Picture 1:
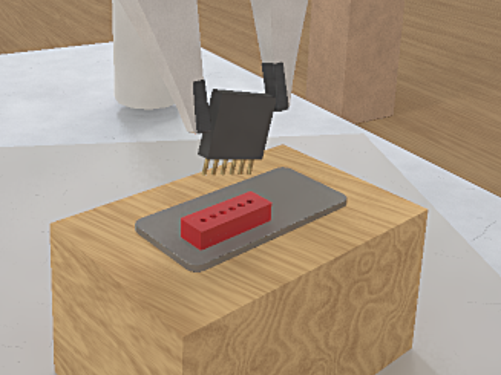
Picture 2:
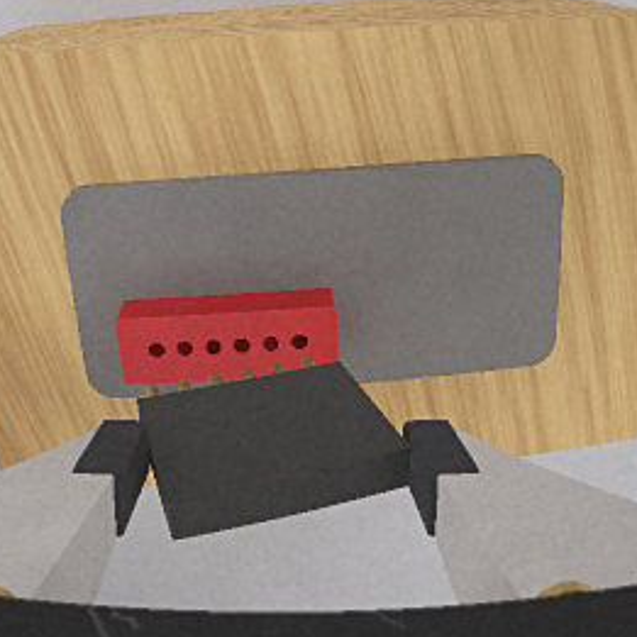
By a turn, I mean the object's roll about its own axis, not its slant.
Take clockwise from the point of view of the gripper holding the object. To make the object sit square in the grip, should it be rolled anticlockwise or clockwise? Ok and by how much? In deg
Clockwise, 4 deg

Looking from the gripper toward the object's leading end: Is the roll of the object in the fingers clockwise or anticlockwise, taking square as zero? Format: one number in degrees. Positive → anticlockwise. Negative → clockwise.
4

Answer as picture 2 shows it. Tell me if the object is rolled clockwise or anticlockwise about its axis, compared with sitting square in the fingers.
Anticlockwise

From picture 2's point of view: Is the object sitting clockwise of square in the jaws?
No
